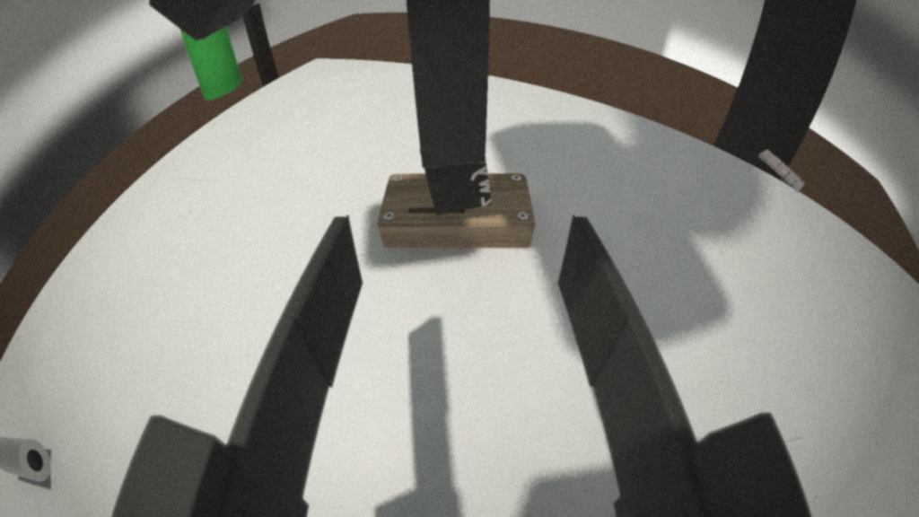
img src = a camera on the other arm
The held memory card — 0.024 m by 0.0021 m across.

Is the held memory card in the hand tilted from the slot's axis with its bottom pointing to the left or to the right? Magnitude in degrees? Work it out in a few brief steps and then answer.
Bottom at (463, 208)
20 mm back along its center line: (456, 169)
If it were straight, that would be at (463, 171)
The difference has a component of 6.9 px to the left
At about 2.58 px/mm, that's 6.9 / 2.58 = 2.7 mm
Its upper end leans asin(2.7 / 20) = 8° that way, so its bottom points to the right
Answer: 8 deg right
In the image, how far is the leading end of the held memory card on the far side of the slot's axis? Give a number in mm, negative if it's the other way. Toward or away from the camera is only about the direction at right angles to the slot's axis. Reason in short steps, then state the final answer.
Bottom at (463, 208), slot at (436, 210)
Gap along the axis ≈ 5.0 mm
Pushed straight in, it lands at (463, 217)
Its miss has a component of 8.4 px nearer to the camera
Scale that way ≈ 1.57 px/mm
Offset = 8.4 / 1.57 = 5.4 mm
Answer: -5.4
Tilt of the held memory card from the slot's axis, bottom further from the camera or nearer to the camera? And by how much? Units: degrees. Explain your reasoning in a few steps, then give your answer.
If it were straight, the held memory card would be seen about 47° from end-on
It's seen about 51° from end-on
Its upper end leans 51 - 47 = 4° further from the camera, so its bottom points nearer to the camera
Answer: 4 deg nearer
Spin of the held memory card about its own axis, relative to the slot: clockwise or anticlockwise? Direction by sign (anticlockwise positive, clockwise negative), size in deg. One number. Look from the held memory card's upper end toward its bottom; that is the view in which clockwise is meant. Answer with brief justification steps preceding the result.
Across its bottom, its midline runs from (436, 214) to (491, 203)
Matched to the slot, that would run from (436, 211) to (491, 205)
So it's rolled about 9° anticlockwise
Answer: +9
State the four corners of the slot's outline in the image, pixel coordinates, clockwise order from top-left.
(408, 207), (464, 207), (464, 212), (407, 213)
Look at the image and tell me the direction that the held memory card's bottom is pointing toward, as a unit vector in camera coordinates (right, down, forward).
[0.16, 0.69, 0.71]
